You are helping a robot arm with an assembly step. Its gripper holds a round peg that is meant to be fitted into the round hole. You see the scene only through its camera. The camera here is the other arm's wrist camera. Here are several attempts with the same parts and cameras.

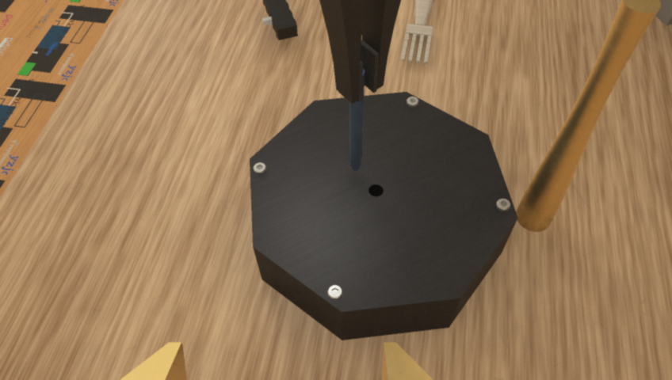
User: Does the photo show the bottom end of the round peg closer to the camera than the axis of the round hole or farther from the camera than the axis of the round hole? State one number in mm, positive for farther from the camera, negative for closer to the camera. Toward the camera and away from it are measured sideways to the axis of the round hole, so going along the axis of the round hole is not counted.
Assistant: +11.6
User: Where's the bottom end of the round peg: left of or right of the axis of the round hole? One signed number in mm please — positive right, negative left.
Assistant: -11.2
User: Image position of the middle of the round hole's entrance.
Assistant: (375, 190)
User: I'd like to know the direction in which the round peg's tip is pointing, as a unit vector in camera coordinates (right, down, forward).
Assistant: [0.02, 0.57, 0.82]

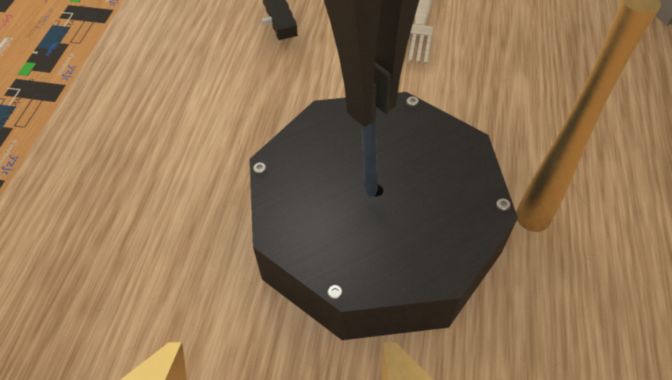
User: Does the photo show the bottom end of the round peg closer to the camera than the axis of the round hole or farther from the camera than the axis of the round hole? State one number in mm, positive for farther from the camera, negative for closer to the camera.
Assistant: -5.7
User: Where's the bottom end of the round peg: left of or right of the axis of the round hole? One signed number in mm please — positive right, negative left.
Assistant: -2.1
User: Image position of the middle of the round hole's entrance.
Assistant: (375, 190)
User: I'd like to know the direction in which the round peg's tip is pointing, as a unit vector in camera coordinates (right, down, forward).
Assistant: [0.07, 0.62, 0.78]

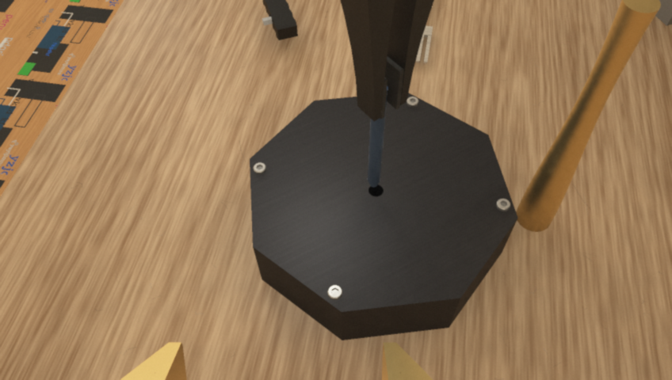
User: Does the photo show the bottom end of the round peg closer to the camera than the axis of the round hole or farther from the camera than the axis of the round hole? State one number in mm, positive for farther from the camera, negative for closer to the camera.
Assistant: -0.7
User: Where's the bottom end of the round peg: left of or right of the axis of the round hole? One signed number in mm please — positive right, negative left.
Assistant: -1.4
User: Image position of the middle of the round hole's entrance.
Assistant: (375, 190)
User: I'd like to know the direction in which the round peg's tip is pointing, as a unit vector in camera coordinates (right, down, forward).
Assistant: [0.02, 0.57, 0.82]

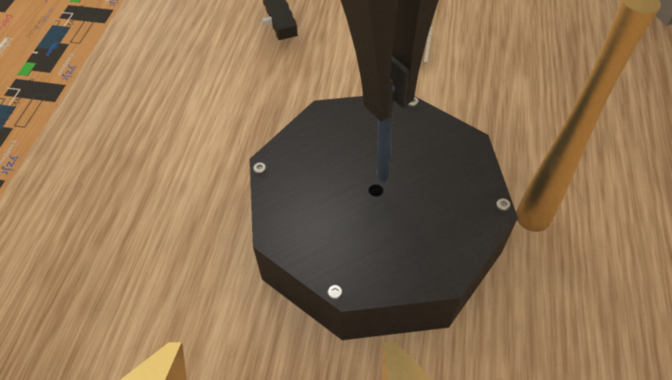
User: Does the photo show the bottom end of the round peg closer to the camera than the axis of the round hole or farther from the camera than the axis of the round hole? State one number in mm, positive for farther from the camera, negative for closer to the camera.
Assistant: +1.8
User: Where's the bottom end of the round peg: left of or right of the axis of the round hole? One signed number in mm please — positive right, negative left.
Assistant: +3.2
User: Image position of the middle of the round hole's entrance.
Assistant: (375, 190)
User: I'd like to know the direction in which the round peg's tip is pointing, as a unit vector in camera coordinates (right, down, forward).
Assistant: [0.05, 0.53, 0.85]

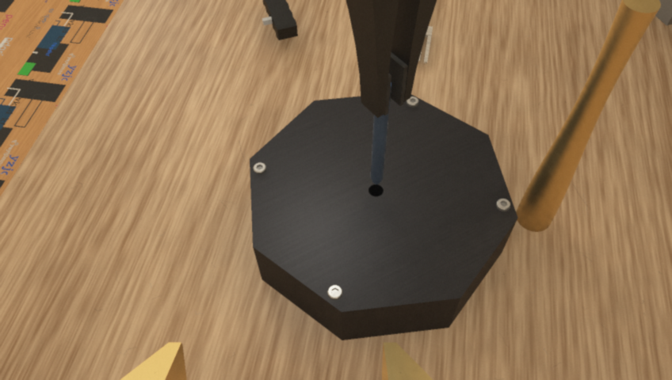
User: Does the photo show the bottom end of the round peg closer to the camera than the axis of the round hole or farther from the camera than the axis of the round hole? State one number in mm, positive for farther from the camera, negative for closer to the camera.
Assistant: 0.0
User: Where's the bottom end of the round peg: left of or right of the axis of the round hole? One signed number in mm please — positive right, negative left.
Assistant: 0.0
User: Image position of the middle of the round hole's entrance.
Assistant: (375, 190)
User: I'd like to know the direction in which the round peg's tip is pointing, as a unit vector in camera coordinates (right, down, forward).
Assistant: [0.02, 0.57, 0.82]

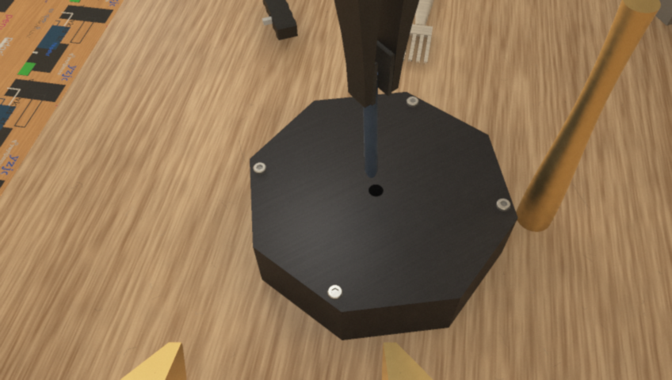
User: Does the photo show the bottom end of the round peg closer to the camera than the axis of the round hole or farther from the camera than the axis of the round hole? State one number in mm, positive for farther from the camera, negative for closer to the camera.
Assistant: +0.6
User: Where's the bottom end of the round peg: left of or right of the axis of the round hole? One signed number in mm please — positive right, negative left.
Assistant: -2.8
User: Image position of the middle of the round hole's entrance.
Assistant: (375, 190)
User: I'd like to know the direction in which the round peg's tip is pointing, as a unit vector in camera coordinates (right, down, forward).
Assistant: [0.06, 0.58, 0.81]

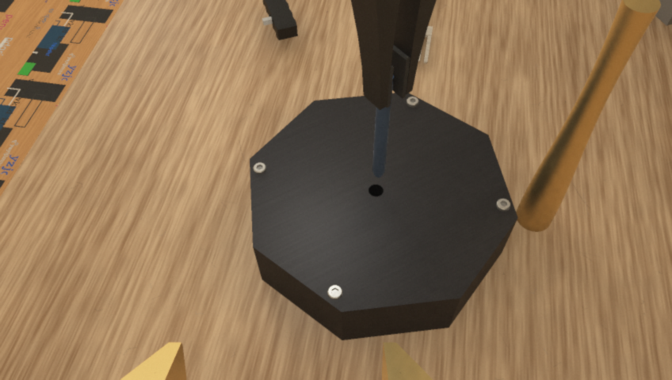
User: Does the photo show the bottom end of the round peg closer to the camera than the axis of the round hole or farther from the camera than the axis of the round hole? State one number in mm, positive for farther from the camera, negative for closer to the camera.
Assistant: +3.9
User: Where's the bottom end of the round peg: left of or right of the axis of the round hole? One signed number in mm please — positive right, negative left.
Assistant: +0.6
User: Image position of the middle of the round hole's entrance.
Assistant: (375, 190)
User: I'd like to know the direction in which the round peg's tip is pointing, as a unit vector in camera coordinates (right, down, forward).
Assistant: [0.02, 0.57, 0.82]

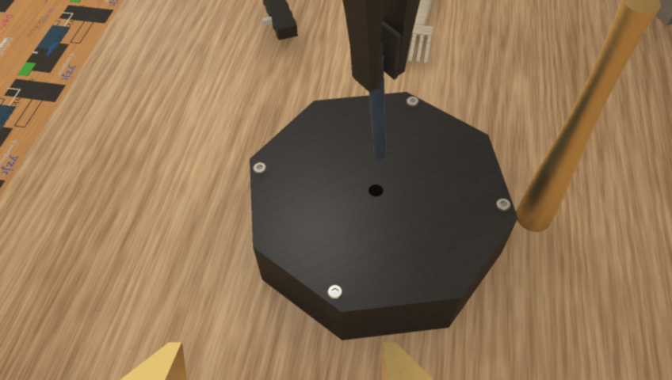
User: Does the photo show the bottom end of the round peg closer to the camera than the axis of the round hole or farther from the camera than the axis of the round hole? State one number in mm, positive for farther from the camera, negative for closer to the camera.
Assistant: +4.8
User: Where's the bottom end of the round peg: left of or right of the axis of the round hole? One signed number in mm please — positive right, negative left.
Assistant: +0.9
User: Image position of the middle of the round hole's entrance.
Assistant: (375, 190)
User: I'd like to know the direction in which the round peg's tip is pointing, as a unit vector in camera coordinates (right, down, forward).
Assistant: [0.10, 0.52, 0.85]
